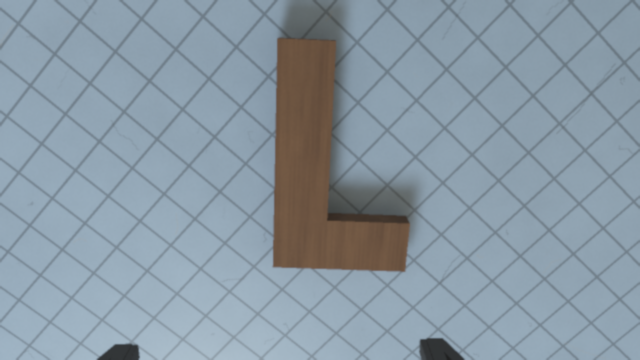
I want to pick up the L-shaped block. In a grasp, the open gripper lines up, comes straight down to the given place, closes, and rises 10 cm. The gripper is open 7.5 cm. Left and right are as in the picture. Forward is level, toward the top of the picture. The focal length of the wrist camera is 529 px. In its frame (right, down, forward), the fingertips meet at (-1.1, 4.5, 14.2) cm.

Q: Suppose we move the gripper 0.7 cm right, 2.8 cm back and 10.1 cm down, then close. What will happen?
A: A finger hits the L-shaped block on the way in.
